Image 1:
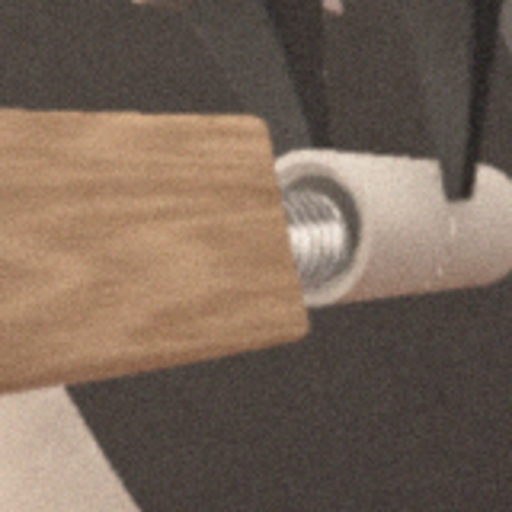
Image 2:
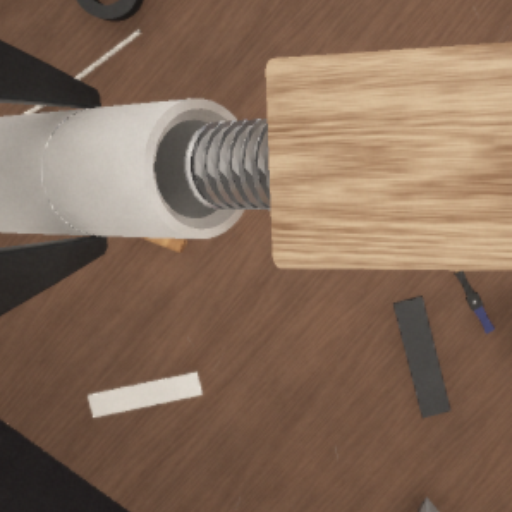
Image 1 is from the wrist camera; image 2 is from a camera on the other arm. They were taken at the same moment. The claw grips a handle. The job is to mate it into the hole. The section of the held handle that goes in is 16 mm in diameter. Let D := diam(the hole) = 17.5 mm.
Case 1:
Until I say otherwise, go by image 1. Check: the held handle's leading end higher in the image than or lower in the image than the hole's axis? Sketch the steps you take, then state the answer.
Tip at (308, 239), hole at (307, 228)
Gap along the axis ≈ 0.9 mm
Pushed straight in, it lands at (311, 239)
Its miss has a component of 10.8 px down in the image
Scale that way ≈ 6.33 px/mm
Offset = 10.8 / 6.33 = 1.7 mm
Answer: Lower
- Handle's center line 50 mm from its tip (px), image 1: (34, 261)
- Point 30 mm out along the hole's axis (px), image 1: (164, 231)
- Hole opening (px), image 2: (205, 168)
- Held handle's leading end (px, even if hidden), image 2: (216, 165)
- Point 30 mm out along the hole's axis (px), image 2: (350, 164)
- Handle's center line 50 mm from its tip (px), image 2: (484, 158)
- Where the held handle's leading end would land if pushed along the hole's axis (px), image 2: (213, 166)
